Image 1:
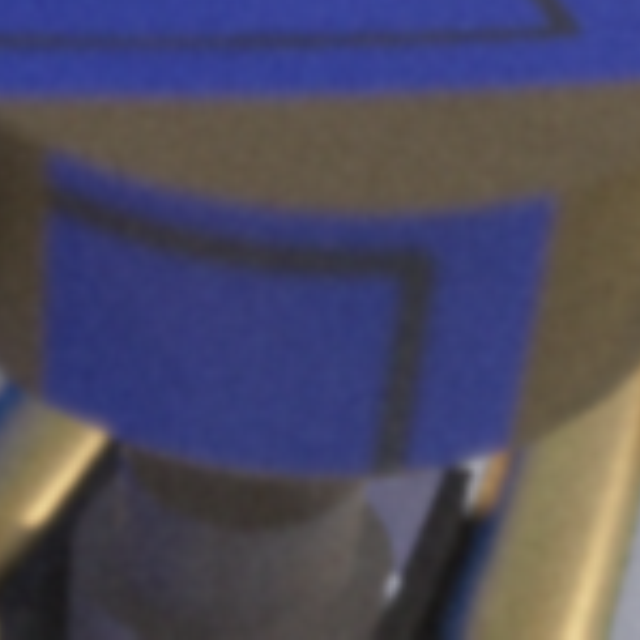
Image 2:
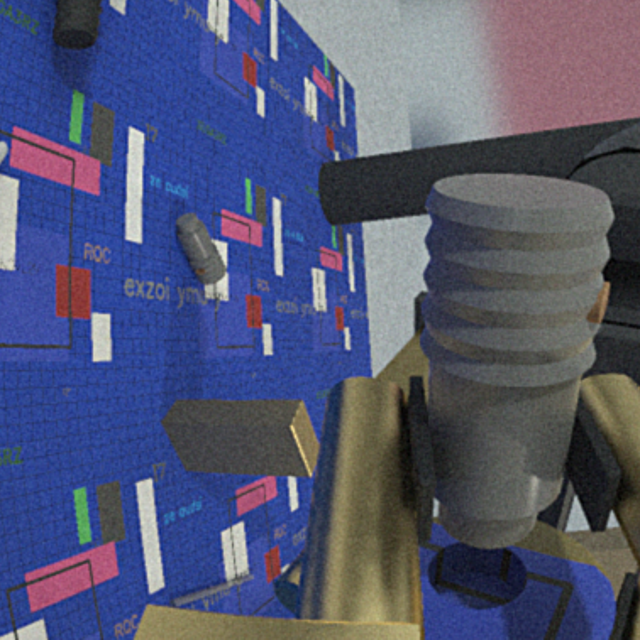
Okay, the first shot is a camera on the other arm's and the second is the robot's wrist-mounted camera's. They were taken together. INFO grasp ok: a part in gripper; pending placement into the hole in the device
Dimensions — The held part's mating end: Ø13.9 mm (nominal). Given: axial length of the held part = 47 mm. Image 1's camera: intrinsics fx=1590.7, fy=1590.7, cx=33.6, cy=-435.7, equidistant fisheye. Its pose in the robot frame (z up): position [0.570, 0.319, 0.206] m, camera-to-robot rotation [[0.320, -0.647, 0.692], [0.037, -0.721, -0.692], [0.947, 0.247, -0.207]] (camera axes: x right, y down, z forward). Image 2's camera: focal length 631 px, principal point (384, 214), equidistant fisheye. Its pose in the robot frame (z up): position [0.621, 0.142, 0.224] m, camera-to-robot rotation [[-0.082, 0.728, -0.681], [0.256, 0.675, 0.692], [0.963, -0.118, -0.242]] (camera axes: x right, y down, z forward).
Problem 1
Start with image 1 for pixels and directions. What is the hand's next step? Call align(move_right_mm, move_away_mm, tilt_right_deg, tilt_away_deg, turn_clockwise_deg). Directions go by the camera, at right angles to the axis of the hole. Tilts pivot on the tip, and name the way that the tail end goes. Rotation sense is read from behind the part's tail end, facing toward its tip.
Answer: align(0.0, 0.1, 0, 0, 0)
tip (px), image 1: (245, 454)
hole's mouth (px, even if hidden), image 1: (263, 288)
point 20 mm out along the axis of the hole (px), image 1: (233, 555)
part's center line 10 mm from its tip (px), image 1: (230, 575)
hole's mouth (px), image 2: (477, 573)
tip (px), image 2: (486, 517)
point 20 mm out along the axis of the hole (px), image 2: (492, 471)
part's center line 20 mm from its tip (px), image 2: (502, 397)
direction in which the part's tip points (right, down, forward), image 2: [-0.02, 0.97, 0.24]
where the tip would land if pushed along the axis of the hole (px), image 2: (478, 572)
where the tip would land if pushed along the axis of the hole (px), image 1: (263, 289)
